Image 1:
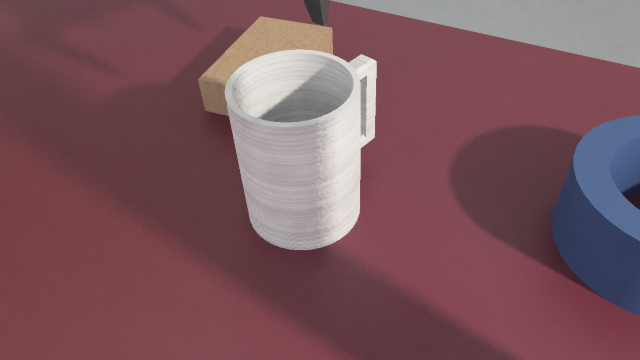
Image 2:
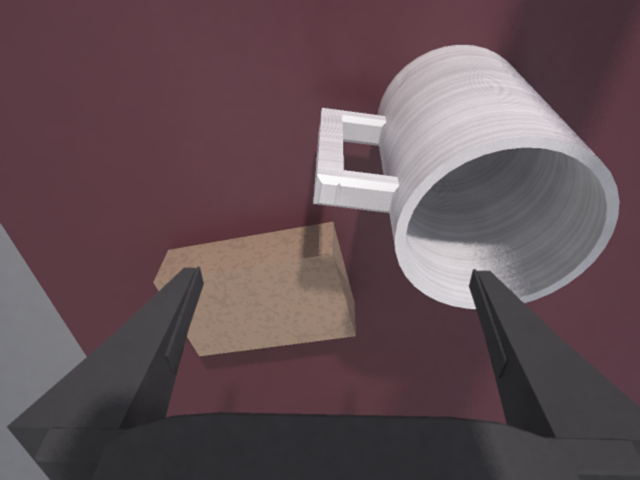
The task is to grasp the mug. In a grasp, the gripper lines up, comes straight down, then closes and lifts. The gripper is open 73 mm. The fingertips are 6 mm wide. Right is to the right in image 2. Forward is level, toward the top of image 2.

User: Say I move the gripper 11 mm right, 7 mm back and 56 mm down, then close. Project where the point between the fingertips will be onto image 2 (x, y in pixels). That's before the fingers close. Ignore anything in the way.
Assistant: [364, 189]

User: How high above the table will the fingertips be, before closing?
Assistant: 65 mm

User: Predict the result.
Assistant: It's held firmly, and lifts cleanly.

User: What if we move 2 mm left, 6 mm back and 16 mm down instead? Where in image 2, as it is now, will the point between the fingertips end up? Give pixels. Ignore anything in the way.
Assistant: [329, 256]

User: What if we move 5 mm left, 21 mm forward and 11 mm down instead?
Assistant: [317, 185]

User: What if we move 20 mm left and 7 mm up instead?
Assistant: [257, 293]

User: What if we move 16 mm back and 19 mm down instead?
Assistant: [334, 271]
